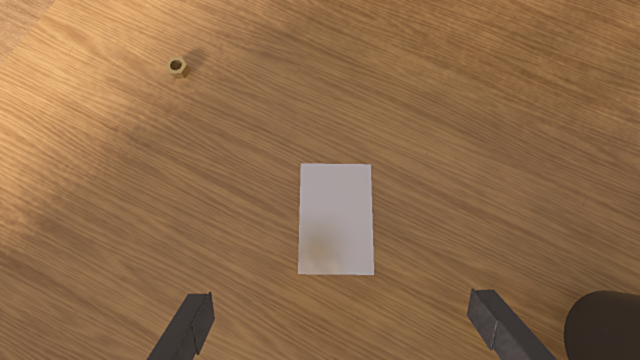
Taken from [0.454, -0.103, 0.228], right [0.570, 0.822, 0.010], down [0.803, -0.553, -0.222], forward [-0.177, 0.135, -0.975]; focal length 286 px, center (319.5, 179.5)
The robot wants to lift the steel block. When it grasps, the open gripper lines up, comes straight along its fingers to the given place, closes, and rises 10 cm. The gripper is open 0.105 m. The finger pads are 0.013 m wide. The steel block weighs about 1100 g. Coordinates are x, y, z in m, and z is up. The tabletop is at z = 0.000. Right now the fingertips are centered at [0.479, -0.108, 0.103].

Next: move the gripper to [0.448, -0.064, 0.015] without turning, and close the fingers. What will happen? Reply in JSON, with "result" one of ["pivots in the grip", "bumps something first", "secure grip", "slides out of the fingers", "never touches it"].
{"result": "secure grip"}
